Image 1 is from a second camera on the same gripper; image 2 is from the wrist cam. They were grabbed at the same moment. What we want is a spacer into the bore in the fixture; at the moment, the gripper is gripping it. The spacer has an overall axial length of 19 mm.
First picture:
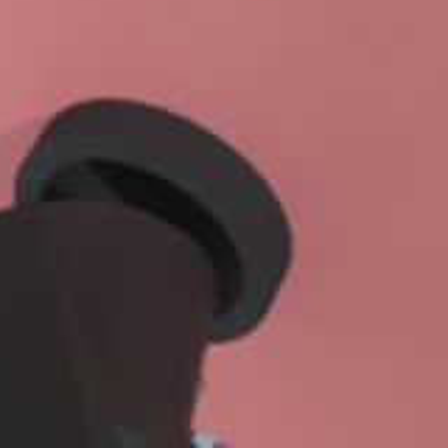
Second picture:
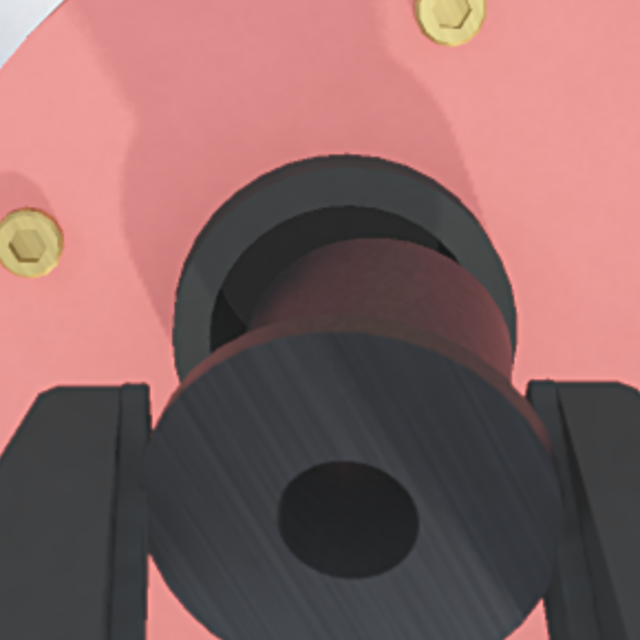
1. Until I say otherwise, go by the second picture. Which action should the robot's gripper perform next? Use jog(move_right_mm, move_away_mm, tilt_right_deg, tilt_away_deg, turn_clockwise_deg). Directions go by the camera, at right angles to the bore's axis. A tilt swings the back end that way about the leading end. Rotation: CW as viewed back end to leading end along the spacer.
jog(-1.7, -0.5, 12, -8, 0)
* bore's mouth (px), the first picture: [139, 243]
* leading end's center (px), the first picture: [110, 266]
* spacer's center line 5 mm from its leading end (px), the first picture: [96, 321]
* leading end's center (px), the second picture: [377, 361]
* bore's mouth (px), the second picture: [345, 339]
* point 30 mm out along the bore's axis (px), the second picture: [384, 520]
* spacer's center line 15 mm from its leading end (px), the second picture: [354, 485]
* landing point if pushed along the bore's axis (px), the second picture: [372, 340]
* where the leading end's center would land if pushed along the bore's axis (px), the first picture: [133, 227]
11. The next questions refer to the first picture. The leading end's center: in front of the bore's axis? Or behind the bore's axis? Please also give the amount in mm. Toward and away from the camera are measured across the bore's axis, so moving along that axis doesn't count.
in front, 1.4 mm
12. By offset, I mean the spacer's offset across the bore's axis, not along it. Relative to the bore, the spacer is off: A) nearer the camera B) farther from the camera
A
